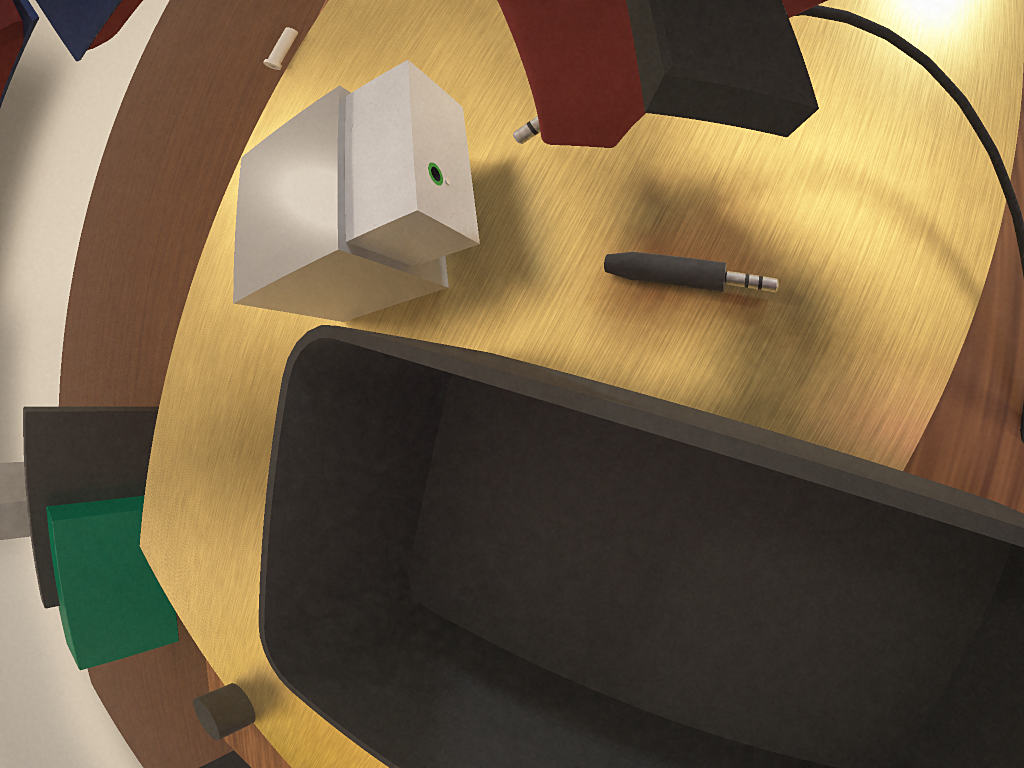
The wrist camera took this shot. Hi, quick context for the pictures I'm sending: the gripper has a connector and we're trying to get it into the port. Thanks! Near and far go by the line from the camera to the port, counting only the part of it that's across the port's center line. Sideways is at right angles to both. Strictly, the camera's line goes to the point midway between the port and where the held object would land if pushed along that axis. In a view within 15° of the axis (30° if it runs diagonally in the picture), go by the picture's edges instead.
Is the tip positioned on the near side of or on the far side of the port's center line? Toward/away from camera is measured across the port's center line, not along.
Near side
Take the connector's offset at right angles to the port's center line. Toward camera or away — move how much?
0.9 mm away from the camera.
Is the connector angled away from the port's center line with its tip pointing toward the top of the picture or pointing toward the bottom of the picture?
Down
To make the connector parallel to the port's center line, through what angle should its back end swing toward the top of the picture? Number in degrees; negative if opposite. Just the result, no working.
-14.7
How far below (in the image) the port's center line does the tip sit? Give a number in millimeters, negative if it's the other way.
-0.6
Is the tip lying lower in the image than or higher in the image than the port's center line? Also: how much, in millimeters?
0.6 mm higher
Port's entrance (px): [435, 174]
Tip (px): [516, 139]
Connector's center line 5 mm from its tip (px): [534, 127]
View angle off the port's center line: 63.3°
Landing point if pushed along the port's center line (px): [433, 172]
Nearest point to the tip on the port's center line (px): [518, 141]
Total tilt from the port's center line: 15.5°
